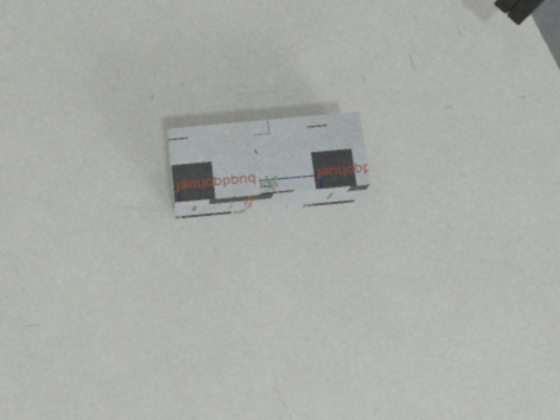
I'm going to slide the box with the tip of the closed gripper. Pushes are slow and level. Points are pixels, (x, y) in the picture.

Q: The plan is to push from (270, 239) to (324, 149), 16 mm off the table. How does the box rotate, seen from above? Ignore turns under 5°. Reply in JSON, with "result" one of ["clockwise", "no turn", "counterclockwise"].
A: {"result": "counterclockwise"}
